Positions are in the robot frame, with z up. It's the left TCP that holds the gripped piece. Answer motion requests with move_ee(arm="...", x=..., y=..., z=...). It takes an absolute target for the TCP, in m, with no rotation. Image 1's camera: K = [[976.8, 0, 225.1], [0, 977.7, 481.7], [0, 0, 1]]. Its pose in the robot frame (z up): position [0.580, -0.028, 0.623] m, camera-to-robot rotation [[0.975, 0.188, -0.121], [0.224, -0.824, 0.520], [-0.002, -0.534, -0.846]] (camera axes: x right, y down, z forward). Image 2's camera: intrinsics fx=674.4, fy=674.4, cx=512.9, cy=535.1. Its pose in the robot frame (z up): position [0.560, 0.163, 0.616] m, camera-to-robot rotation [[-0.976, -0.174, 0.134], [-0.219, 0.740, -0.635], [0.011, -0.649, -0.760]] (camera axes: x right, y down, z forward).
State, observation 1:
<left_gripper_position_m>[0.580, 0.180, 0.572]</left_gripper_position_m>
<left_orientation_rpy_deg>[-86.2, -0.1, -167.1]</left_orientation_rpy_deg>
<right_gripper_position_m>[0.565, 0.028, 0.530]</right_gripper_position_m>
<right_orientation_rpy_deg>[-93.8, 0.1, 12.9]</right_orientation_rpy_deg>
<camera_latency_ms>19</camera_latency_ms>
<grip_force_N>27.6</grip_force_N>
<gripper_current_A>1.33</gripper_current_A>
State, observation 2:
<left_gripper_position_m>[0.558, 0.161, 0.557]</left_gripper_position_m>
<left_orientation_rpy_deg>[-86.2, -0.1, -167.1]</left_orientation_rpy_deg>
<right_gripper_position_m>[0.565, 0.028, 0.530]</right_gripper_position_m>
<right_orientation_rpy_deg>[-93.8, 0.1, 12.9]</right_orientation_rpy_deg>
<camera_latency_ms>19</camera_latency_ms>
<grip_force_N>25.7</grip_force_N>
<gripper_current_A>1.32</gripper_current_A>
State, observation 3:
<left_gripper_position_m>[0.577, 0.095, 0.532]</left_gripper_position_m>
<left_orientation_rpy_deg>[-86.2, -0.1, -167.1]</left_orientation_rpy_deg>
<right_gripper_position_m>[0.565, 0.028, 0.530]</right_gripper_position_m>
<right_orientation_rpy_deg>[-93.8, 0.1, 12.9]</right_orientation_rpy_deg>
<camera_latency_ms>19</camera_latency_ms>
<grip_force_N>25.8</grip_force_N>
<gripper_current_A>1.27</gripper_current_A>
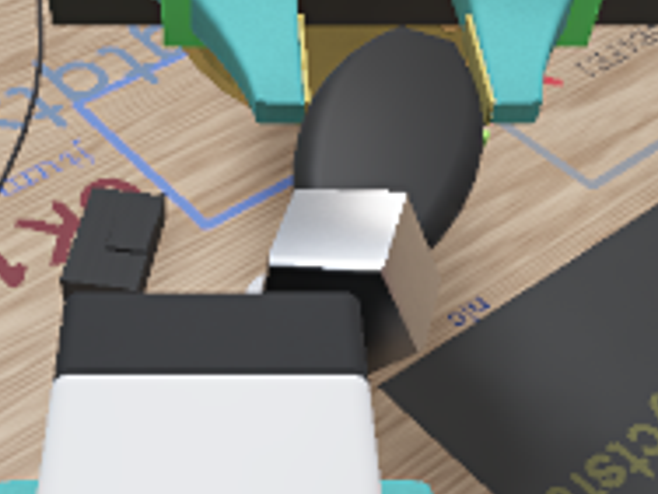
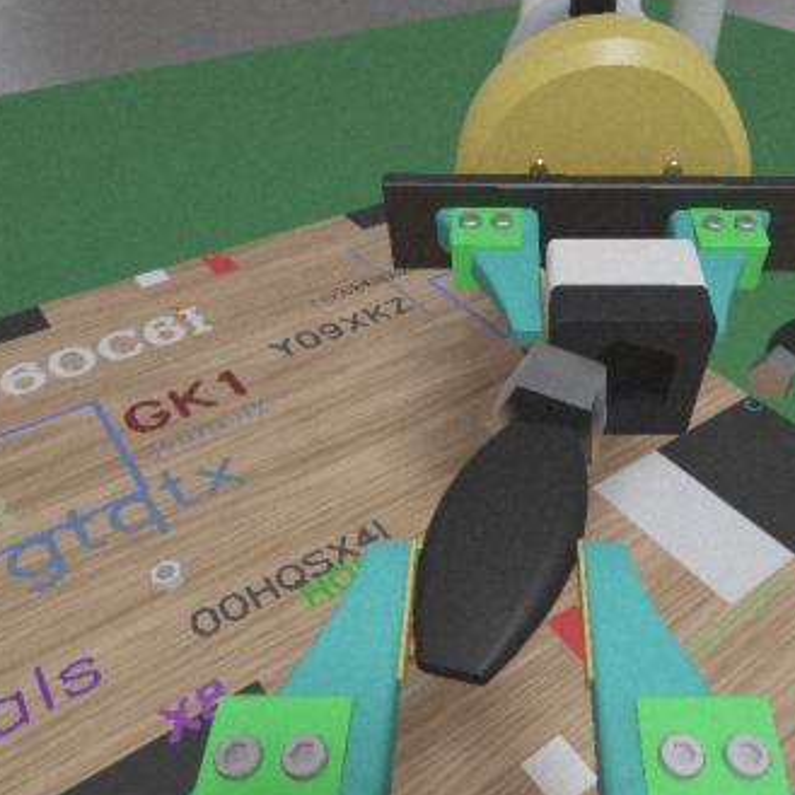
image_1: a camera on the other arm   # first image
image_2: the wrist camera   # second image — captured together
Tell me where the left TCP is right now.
[0.577, 0.095, 0.532]
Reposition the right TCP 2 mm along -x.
move_ee(arm="right", x=0.563, y=0.028, z=0.530)
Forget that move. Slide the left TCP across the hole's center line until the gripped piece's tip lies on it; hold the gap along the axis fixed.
move_ee(arm="left", x=0.563, y=0.092, z=0.528)
